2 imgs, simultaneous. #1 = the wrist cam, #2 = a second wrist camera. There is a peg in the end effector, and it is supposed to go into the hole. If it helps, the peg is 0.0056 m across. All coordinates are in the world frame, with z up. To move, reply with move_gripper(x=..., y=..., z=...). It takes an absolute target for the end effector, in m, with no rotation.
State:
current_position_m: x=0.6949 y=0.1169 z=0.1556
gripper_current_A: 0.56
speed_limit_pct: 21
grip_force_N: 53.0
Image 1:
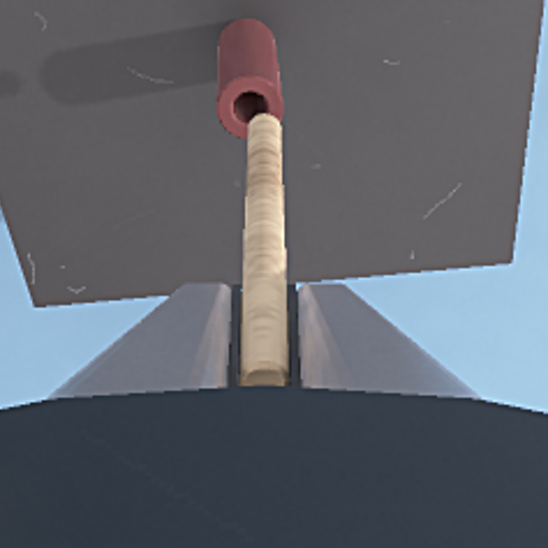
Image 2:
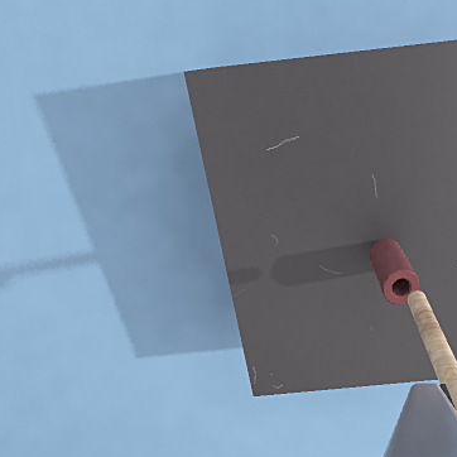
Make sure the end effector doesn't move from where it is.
move_gripper(x=0.6949, y=0.1169, z=0.1556)
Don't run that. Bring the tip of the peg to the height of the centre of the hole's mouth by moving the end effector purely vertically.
move_gripper(x=0.6949, y=0.1169, z=0.1442)
